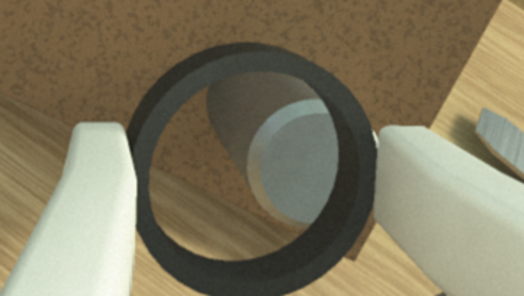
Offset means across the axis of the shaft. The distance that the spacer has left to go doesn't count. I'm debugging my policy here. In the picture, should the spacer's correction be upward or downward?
Downward

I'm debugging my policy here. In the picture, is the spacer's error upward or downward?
Upward

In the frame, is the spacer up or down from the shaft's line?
It's up from the line in the frame.

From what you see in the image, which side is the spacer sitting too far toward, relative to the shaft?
The left

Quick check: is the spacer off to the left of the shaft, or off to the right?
It's off to the left.

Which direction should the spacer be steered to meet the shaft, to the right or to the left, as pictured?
It should be steered to the right.

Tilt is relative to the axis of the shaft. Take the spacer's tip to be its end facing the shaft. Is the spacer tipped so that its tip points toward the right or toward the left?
Its tip points toward the left.

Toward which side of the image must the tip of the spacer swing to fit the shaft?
Right
